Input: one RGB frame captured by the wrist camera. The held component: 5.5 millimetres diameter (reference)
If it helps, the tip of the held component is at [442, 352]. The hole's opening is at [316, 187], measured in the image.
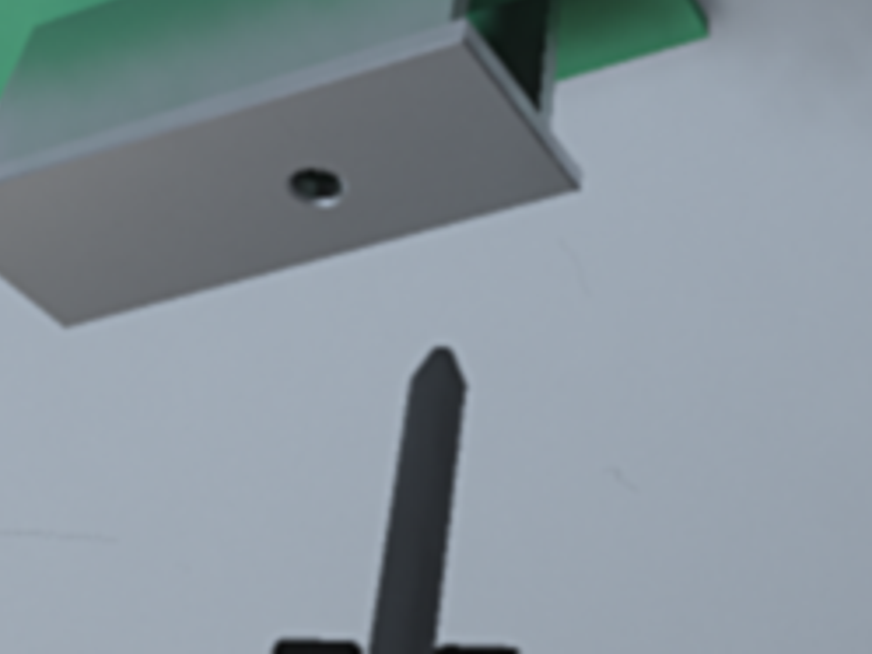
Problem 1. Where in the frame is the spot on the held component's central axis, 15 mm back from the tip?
[420, 510]

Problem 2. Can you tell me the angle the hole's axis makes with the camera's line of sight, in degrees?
54.5

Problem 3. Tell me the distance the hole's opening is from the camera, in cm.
17.0 cm

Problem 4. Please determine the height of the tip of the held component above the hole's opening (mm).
26.3

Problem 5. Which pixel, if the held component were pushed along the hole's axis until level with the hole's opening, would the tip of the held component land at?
[472, 132]

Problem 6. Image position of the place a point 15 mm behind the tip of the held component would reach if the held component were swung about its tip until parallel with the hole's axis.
[421, 510]

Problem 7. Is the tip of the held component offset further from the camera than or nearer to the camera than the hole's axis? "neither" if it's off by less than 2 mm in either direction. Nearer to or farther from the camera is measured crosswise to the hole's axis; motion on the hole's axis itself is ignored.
nearer

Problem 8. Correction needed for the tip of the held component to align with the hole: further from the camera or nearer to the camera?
further

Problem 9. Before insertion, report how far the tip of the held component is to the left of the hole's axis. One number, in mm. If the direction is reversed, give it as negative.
-16.0

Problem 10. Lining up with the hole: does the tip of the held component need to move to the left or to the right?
left
